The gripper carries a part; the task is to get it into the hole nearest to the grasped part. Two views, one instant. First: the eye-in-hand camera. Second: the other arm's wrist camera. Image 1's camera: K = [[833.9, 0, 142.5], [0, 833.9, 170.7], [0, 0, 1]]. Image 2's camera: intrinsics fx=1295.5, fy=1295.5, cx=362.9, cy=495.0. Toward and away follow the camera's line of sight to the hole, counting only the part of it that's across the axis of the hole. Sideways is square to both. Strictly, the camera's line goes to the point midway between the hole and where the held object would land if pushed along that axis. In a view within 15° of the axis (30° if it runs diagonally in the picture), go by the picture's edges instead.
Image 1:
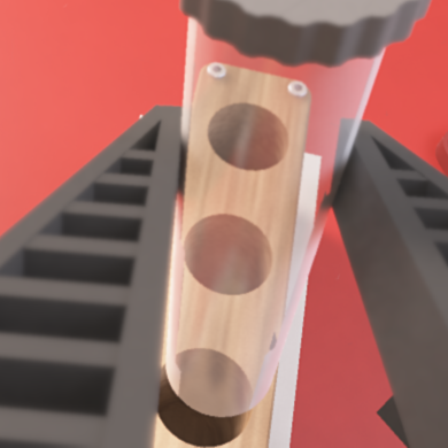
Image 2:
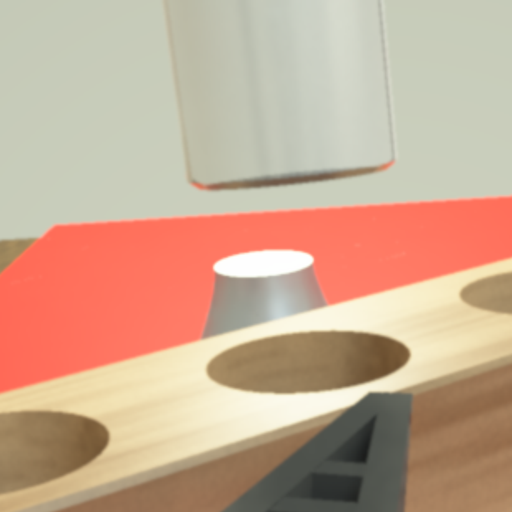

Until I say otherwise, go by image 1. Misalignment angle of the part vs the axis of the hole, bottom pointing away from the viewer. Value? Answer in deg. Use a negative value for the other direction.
0
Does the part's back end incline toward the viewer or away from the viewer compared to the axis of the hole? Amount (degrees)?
0°
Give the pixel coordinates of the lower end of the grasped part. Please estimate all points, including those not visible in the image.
(219, 365)
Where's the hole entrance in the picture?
(203, 396)
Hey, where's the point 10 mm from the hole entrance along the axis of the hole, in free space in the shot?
(209, 384)
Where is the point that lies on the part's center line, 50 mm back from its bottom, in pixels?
(239, 266)
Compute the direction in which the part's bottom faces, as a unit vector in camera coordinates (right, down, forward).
[0.00, 0.59, 0.81]
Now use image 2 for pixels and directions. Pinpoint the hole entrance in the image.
(308, 359)
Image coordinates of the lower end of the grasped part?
(293, 178)
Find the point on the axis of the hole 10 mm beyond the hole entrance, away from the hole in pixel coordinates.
(302, 286)
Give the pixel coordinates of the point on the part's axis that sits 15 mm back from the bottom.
(278, 53)
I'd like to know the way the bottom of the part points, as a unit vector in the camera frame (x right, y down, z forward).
[0.10, 0.95, 0.30]
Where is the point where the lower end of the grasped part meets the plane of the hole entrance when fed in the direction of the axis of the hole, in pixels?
(308, 359)
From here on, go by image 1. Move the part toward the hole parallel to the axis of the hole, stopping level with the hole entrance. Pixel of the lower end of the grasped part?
(203, 395)
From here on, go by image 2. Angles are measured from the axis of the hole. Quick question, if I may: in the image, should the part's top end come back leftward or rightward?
It should come back 2° rightward.
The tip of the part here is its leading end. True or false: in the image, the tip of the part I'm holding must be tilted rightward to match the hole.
False
